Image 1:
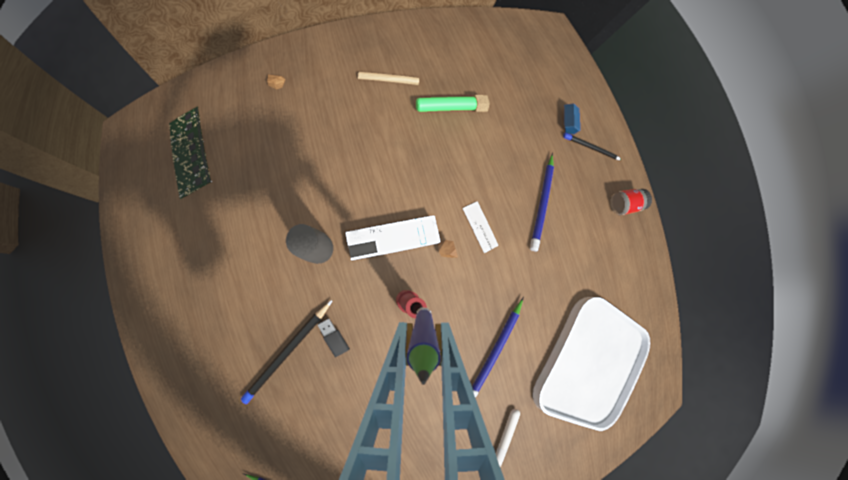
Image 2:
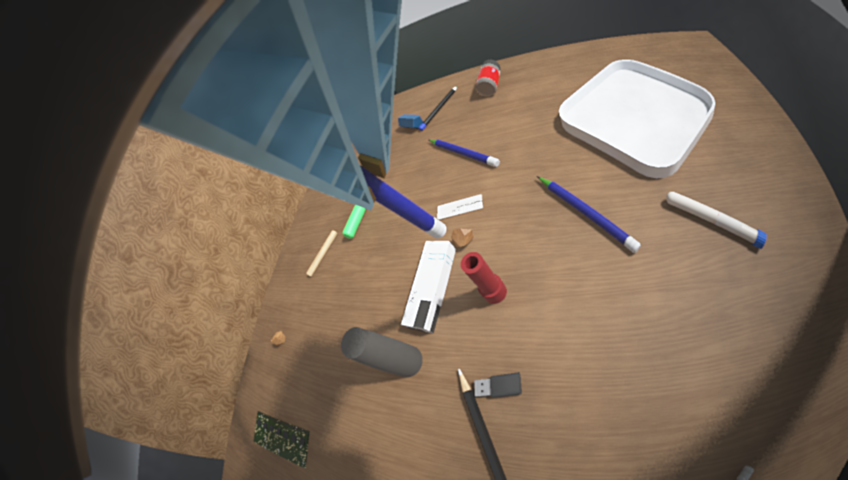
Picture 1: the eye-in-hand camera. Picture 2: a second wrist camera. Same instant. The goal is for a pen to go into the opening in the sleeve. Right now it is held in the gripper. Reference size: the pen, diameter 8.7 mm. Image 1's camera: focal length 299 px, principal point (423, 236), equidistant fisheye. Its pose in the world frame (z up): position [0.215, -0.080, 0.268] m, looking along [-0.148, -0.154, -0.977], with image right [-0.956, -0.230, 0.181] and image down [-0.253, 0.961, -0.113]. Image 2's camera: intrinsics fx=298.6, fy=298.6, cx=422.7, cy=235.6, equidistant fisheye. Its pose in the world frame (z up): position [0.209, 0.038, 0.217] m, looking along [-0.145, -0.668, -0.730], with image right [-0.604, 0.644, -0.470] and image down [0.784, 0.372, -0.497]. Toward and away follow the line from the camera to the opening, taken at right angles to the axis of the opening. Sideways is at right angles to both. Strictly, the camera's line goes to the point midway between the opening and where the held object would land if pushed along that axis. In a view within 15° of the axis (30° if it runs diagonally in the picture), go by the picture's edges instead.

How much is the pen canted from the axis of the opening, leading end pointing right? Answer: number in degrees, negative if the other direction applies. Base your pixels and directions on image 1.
11
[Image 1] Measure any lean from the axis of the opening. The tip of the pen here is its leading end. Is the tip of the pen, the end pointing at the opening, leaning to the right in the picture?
Yes
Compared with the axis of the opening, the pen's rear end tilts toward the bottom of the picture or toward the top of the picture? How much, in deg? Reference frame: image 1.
Up, 2°
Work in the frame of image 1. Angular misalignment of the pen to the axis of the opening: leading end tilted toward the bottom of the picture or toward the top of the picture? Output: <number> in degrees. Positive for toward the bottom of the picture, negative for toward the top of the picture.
2
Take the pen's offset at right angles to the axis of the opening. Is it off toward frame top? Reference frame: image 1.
Yes
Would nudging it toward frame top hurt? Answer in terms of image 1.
Yes
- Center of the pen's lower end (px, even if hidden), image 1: (424, 314)
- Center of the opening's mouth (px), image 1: (416, 308)
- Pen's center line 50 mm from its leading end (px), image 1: (423, 328)
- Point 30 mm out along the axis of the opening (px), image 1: (424, 314)
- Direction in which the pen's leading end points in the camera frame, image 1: [0.00, 0.14, 0.99]
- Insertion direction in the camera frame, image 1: [-0.18, 0.11, 0.98]
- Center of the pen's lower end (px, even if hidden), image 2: (439, 231)
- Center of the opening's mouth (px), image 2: (471, 262)
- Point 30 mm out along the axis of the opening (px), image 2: (453, 239)
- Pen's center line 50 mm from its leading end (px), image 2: (376, 189)
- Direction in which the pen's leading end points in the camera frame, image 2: [0.56, 0.34, 0.75]
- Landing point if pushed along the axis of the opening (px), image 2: (468, 265)
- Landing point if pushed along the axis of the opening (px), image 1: (413, 306)
